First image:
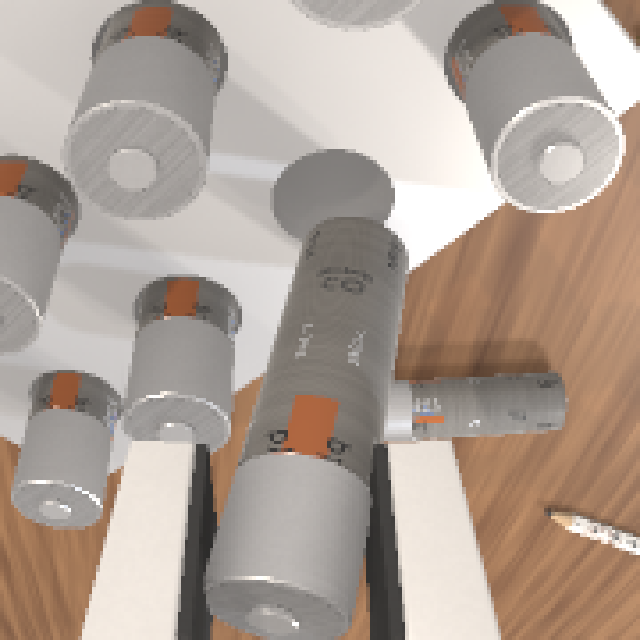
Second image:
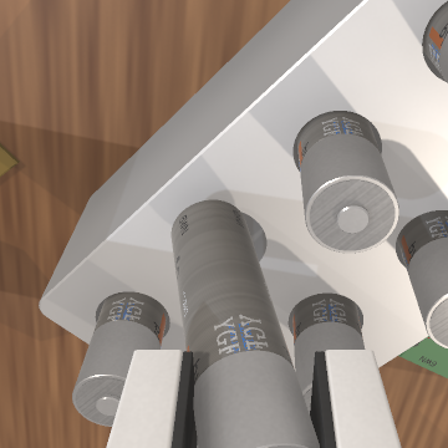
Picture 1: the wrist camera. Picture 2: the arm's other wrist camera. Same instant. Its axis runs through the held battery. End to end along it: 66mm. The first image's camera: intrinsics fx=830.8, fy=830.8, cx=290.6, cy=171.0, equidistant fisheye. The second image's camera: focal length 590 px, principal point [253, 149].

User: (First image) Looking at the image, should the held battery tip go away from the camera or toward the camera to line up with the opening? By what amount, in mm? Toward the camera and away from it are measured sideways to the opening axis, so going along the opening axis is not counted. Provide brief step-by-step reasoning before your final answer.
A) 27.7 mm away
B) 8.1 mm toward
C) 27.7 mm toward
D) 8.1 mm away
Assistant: The first image: leading end at [355, 257], opening at [333, 200]
The second image: leading end at [209, 231], opening at [226, 243]
Let g be the gap along the axis, d the offset away from the first image's camera, and s the offset to the right in the first image
s ≈ 2.7 mm
In the first image it looks 9.8 mm out along the axis: 0.61 g + 0.79 d - 0.01 s = 9.8
In the second image it looks -2.5 mm out along the axis: 0.6 g - 0.78 d + 0.18 s = -2.5
Solving: g = 5.6 mm, d = 8.1 mm
Answer: B

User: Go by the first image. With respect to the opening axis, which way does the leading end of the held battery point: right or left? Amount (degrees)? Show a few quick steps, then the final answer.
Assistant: Leading end at [355, 257]
50 mm back along its center line: [298, 511]
If it were straight, that would be at [383, 515]
The difference has a component of 84.4 px left
At about 7.9 px/mm, that's 84.4 / 7.9 = 10.7 mm
Its rear end leans asin(10.7 / 50) = 12° that way, so its leading end points right
Answer: right, 12°

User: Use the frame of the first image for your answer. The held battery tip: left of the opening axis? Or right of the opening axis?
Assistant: right
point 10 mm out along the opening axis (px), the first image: [336, 239]
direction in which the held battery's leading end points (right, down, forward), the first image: [0.20, -0.57, 0.80]
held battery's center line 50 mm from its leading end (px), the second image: [248, 402]
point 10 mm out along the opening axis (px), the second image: [223, 268]
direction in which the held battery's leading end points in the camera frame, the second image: [-0.20, -0.46, 0.87]
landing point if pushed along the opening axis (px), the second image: [211, 217]
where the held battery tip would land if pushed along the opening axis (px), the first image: [352, 235]
